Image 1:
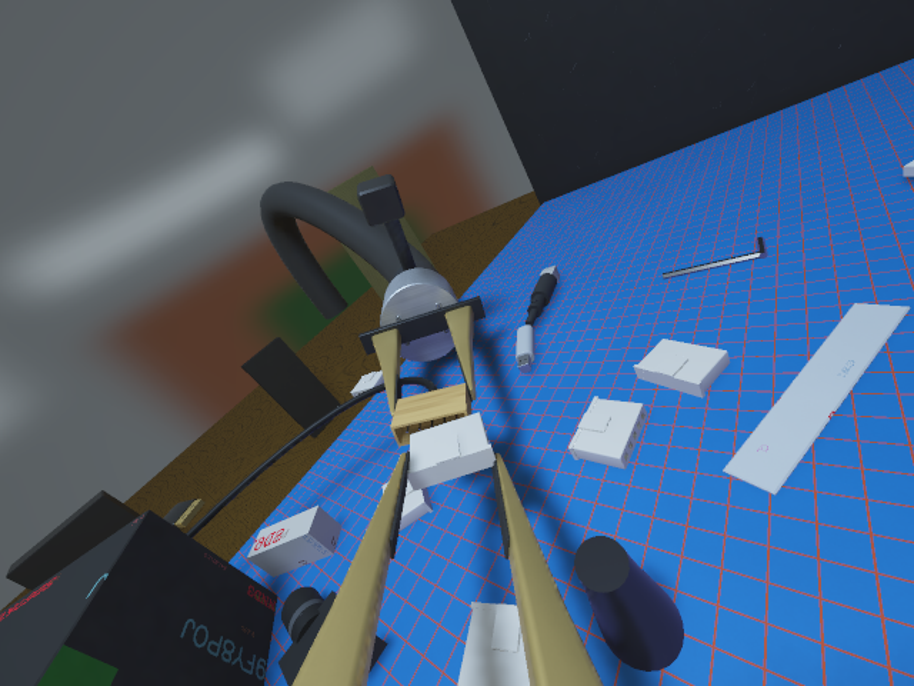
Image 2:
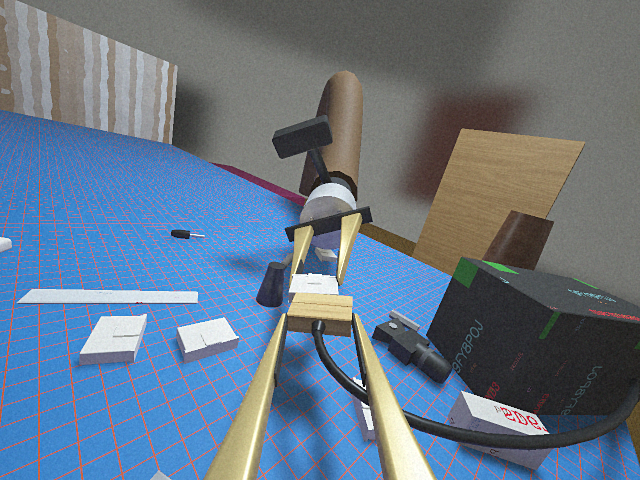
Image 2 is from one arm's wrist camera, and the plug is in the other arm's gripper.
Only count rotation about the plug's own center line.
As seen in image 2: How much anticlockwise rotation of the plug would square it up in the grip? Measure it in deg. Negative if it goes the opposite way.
18.5
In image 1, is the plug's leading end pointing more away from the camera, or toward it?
Away
